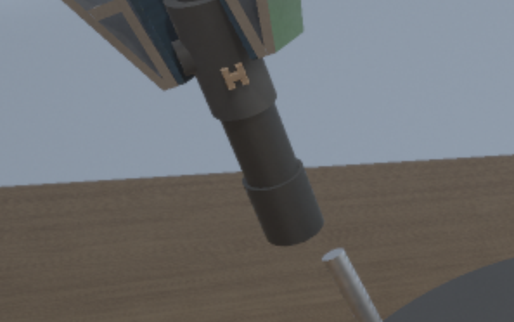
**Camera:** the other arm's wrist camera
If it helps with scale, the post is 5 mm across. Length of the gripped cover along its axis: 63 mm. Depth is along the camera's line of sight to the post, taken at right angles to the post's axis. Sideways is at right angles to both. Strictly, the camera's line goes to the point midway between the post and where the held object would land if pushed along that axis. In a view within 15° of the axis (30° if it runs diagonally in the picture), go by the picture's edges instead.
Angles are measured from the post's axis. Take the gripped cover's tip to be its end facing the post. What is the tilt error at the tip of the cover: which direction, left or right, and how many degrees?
Left, 6°
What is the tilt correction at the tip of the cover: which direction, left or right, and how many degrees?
Right, 6°
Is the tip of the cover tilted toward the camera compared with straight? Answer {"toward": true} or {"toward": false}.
{"toward": false}
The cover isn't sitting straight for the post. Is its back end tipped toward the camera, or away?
Toward
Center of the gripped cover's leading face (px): [295, 229]
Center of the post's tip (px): [332, 254]
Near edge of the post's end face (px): [334, 257]
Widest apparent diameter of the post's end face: 24 px
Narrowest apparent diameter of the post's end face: 8 px
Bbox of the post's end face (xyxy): [321, 248, 343, 260]
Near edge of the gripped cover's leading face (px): [302, 243]
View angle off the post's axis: 71°
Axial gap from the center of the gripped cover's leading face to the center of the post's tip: 8.4 mm
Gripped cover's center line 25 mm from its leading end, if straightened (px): [235, 122]
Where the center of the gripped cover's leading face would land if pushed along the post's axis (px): [314, 262]
